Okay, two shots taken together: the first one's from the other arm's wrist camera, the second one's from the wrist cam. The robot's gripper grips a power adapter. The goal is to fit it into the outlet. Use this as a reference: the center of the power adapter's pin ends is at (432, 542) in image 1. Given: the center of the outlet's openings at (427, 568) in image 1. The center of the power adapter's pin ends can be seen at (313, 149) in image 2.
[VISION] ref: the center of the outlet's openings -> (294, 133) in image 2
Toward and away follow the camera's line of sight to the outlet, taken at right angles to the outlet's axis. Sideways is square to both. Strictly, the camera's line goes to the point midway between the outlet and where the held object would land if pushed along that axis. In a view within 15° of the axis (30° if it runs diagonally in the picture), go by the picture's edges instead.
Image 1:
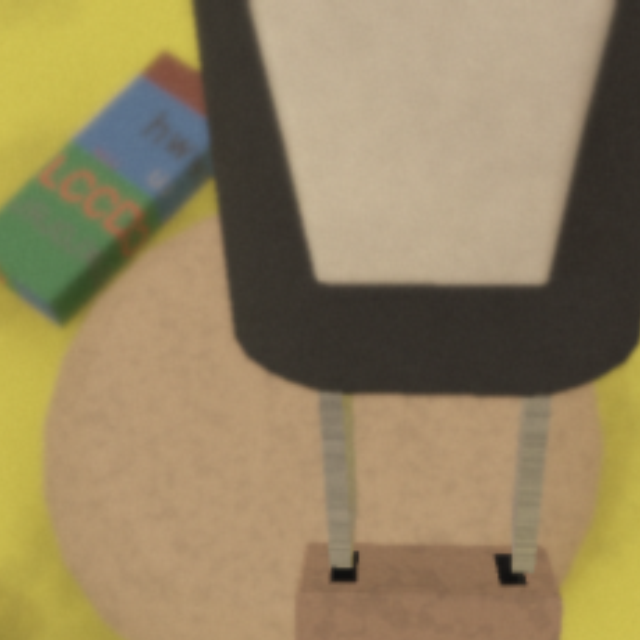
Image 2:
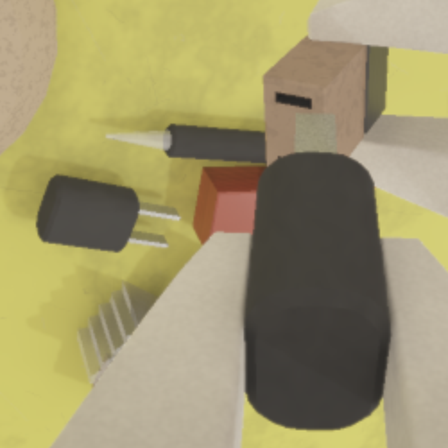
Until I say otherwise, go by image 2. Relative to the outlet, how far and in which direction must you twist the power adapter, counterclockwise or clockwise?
Twist it 3° counterclockwise.
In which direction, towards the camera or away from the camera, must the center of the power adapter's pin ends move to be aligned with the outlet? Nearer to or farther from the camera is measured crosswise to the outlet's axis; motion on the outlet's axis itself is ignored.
Away
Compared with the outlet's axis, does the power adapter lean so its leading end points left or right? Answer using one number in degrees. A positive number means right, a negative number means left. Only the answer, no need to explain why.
-20
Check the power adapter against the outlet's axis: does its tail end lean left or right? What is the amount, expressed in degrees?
20° right
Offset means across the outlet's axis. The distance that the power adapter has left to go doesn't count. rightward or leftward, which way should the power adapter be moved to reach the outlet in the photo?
leftward
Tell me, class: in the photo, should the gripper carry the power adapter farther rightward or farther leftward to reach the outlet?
It should carry it farther leftward.
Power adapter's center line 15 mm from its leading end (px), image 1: (435, 366)
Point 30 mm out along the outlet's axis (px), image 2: (207, 228)
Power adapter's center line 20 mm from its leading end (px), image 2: (314, 223)
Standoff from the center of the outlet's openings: 4.0 mm
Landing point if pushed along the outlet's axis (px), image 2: (323, 138)
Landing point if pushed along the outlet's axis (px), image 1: (431, 594)
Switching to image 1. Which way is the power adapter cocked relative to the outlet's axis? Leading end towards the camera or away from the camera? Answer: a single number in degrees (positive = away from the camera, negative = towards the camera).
24
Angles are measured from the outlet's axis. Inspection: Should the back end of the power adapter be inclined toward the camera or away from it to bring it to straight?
The back end should be inclined 24° away from the camera.
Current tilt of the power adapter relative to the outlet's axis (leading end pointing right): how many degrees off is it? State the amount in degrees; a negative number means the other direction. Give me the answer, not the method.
1
